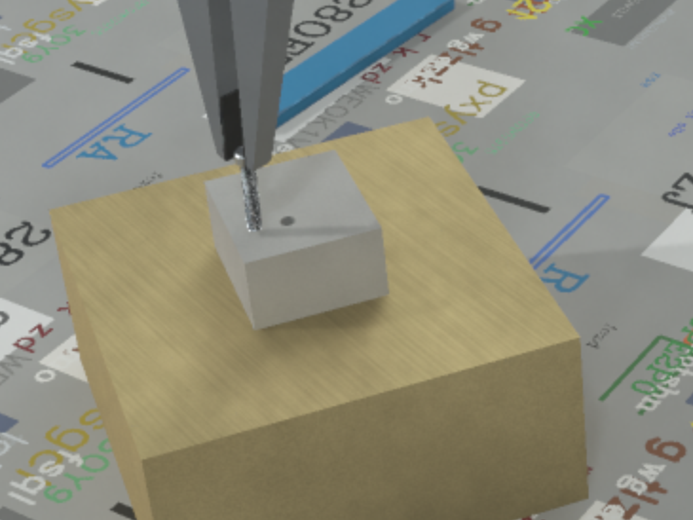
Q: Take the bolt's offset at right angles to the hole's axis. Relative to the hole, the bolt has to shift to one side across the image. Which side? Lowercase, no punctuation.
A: right
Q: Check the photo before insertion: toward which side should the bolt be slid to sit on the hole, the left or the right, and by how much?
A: The right, 8.6 mm
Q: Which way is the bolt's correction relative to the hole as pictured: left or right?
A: Right
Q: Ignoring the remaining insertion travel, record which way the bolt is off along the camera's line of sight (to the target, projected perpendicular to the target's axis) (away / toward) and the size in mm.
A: Toward, 3.6 mm
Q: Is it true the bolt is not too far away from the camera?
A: Yes
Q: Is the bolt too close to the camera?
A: Yes.
